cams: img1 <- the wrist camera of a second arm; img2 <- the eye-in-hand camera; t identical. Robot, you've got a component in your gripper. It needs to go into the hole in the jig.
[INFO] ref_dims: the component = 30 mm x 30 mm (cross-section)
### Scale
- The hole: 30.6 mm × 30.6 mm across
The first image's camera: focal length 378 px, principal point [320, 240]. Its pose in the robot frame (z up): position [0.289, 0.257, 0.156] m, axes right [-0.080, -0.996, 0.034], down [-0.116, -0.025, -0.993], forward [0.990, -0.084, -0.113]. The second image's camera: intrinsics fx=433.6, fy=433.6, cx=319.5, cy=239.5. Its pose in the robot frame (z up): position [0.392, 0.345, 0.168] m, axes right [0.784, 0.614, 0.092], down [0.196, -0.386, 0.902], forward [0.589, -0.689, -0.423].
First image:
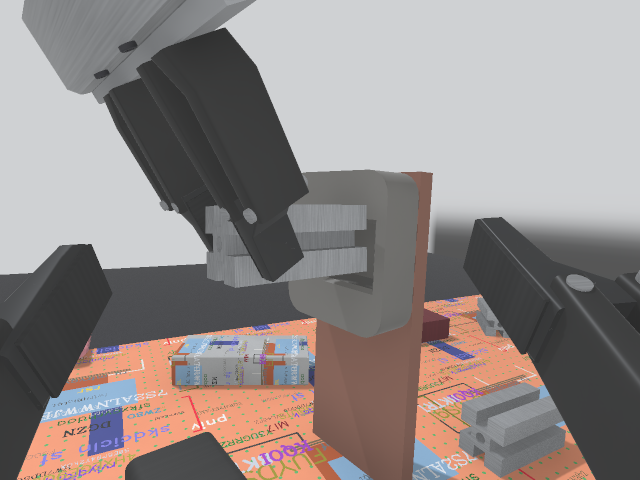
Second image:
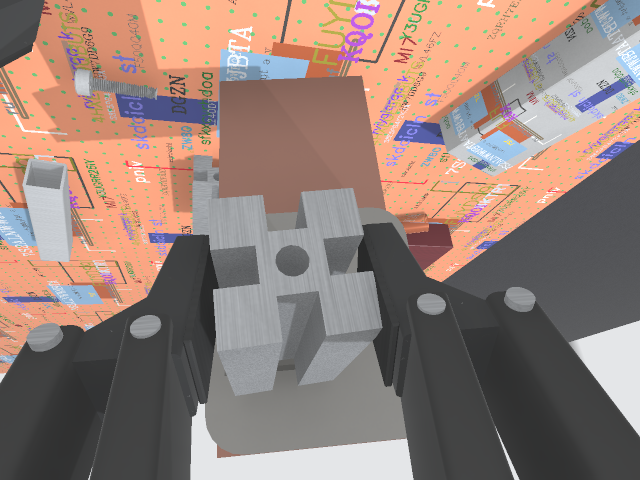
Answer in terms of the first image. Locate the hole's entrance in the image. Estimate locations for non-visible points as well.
[347, 252]

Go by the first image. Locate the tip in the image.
[345, 237]

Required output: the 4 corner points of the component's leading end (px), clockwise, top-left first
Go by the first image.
[326, 207], [366, 204], [366, 271], [327, 265]

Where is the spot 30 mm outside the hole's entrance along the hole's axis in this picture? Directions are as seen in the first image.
[298, 257]

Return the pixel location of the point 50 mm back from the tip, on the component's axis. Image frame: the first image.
[250, 242]

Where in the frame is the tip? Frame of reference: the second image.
[278, 339]

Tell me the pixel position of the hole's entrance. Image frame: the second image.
[277, 317]

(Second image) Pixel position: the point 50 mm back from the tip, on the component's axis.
[288, 284]

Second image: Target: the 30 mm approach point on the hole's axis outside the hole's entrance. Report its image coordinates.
[271, 287]

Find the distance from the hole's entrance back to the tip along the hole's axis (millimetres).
1.8 mm

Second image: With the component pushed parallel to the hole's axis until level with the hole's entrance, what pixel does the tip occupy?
[279, 340]

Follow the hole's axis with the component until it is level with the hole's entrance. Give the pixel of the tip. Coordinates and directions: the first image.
[348, 237]

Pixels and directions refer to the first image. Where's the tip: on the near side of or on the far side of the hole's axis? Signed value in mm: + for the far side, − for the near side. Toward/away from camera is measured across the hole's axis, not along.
-1.2

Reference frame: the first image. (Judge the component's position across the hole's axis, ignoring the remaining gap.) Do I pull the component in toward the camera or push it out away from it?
Push it out away from the camera, 1.2 mm.

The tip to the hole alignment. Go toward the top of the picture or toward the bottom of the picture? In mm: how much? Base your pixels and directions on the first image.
Down, 7.6 mm

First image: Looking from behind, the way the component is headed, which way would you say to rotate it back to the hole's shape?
Clockwise.

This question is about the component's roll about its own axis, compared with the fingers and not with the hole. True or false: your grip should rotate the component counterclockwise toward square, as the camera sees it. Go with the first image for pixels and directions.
False

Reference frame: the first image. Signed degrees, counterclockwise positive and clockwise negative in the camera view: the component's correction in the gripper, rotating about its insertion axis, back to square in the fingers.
-4.5°

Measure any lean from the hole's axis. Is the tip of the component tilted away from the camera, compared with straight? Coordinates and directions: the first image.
No

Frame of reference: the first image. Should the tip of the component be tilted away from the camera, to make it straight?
Yes

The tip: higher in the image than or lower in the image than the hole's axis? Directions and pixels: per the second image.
Lower
